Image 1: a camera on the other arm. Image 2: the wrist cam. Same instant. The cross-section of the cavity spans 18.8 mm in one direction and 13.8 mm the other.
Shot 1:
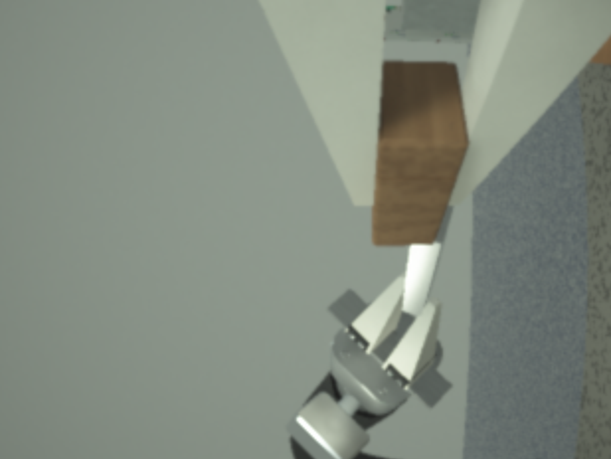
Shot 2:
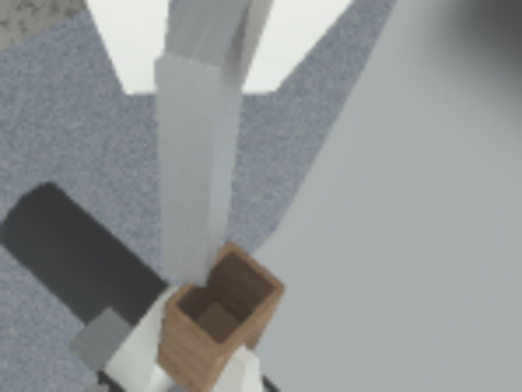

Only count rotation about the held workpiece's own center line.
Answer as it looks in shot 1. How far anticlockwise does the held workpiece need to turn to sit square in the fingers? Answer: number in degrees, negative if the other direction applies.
-24

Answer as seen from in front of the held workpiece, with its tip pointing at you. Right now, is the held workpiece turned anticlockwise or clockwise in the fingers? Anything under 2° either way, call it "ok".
anticlockwise
